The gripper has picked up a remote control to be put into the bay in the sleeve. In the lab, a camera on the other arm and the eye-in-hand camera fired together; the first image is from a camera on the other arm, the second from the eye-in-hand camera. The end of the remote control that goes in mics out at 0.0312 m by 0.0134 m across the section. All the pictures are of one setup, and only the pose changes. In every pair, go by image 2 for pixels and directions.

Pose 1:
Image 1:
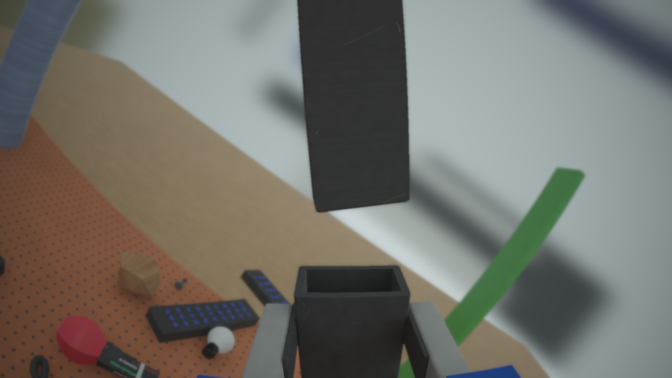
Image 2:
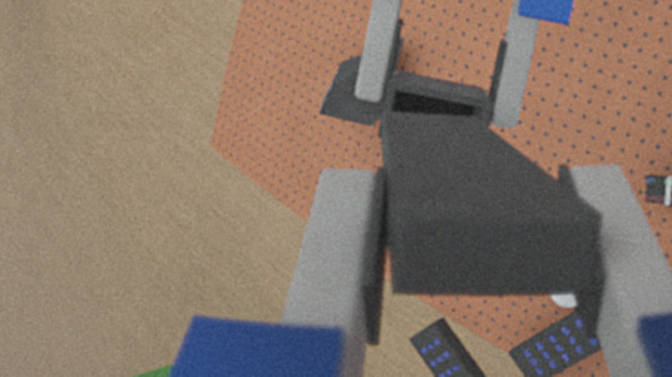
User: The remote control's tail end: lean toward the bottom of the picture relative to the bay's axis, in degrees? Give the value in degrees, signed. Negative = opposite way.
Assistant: -2

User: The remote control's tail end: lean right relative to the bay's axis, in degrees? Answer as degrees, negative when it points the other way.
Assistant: 5

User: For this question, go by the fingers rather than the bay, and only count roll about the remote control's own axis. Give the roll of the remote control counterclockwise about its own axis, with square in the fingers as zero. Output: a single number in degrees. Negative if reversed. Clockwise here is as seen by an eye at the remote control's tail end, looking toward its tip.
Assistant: -4

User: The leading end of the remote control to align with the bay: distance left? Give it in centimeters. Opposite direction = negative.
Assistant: -0.22

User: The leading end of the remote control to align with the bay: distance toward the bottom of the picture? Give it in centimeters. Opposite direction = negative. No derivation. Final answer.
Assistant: 0.06

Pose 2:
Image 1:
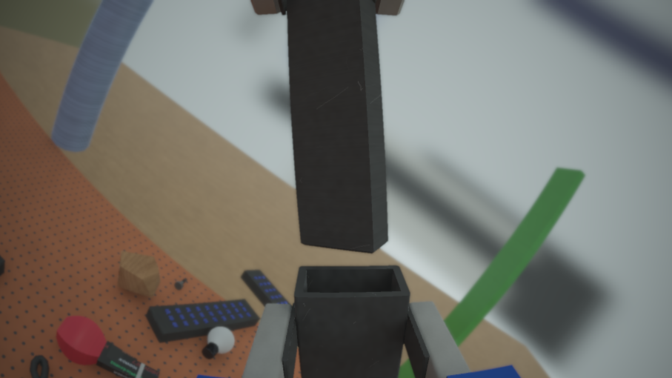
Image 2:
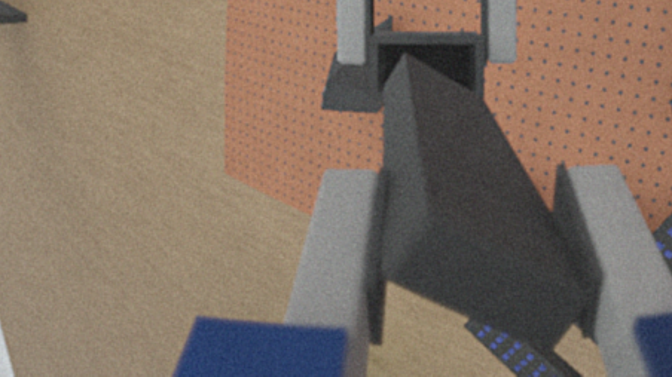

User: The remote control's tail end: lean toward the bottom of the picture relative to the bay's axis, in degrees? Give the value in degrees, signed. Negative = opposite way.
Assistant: 7

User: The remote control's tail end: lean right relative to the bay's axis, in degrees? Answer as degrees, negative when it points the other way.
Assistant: 4

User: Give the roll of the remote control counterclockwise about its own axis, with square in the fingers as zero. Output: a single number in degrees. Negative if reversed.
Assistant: -32

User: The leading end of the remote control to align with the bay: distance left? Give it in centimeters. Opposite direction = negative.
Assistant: 0.26

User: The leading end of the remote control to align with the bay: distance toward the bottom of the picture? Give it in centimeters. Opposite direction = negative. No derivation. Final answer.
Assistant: -0.71

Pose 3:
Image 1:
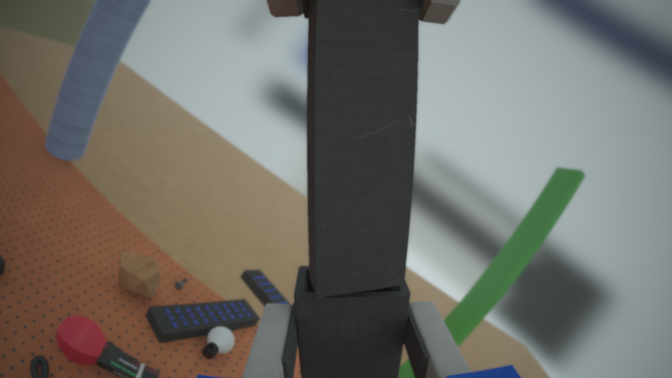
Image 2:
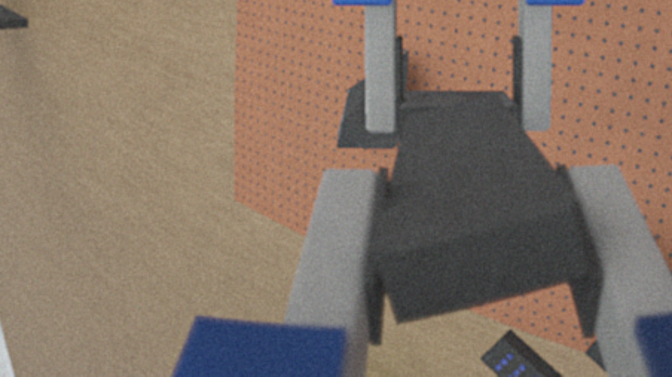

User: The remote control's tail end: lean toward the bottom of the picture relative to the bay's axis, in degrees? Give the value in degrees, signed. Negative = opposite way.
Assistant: 0

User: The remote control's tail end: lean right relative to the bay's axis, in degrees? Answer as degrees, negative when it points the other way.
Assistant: 0

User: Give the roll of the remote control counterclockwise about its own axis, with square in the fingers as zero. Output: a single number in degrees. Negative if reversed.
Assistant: 14

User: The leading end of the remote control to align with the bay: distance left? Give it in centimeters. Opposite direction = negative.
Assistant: -0.14

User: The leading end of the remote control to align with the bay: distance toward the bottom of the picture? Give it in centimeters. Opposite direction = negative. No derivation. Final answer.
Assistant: 0.63
